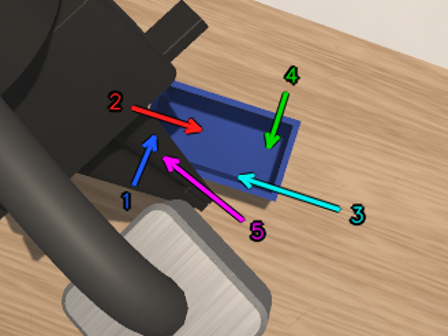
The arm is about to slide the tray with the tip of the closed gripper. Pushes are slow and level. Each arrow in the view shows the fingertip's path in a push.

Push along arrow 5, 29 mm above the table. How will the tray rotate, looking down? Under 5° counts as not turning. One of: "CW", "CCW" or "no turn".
CW
